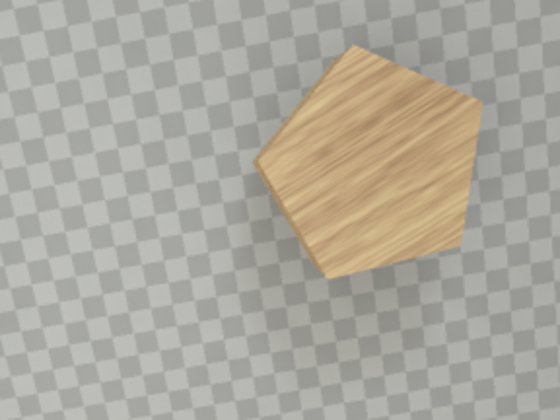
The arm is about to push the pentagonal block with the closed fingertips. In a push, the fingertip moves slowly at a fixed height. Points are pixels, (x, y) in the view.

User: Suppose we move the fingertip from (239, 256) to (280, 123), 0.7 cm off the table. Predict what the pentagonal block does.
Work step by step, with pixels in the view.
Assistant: In the view, it goes mostly up.
The center of mass is at (364, 168). Projected to the push's height, it's at (357, 168).
The push's line passes left of the center of mass.
Pushing up, left of the center of mass, turns it clockwise.
Answer: It slides, and turns clockwise by about 25° (seen from above).
